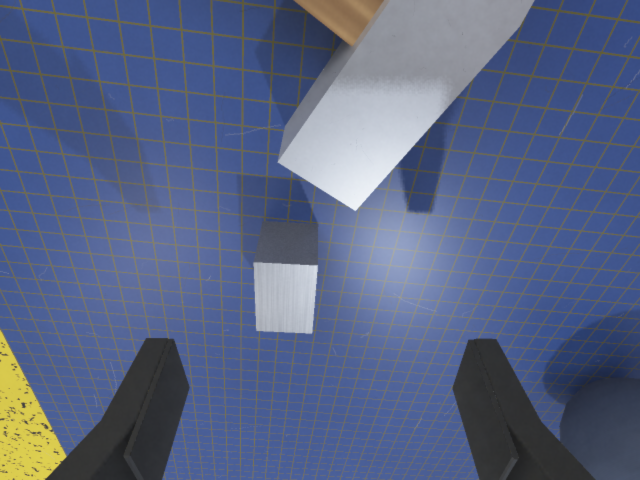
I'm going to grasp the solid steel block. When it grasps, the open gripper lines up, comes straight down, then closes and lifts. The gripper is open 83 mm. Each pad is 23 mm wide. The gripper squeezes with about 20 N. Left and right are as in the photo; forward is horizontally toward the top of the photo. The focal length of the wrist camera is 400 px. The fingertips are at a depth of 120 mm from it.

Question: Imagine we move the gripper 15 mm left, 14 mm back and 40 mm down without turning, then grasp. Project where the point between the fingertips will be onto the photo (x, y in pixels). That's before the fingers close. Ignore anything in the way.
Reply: [283, 301]

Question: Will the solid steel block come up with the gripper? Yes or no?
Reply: Yes
